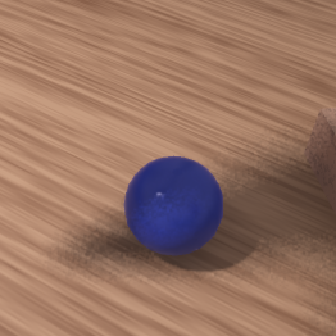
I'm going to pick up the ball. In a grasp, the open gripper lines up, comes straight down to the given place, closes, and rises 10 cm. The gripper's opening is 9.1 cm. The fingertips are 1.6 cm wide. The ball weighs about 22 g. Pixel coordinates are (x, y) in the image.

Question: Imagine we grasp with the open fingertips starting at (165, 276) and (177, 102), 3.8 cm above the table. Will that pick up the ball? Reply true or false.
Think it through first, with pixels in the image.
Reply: Way in: clear.
The fingers overlap it by 0.4 cm from their tips.
They meet a corner or a slope.
That's too steep for friction to hold.
Answer: false
